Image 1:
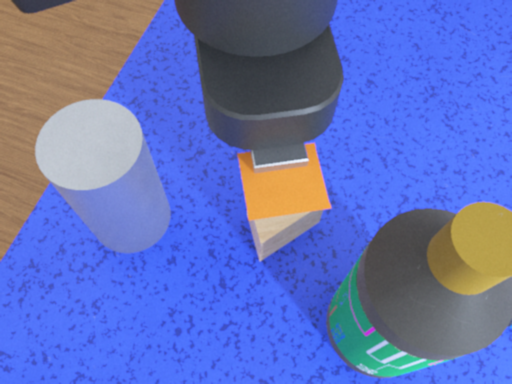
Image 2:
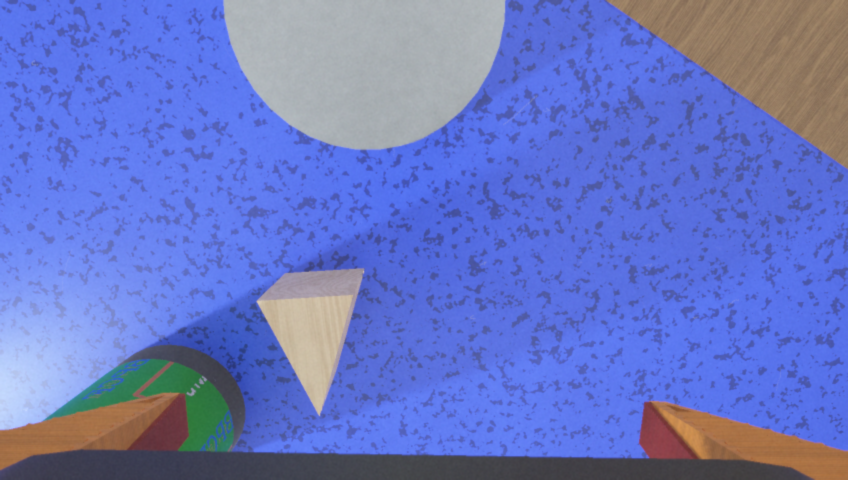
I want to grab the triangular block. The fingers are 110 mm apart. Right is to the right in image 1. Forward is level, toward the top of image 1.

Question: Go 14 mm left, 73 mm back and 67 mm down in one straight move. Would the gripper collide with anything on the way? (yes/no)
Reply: no
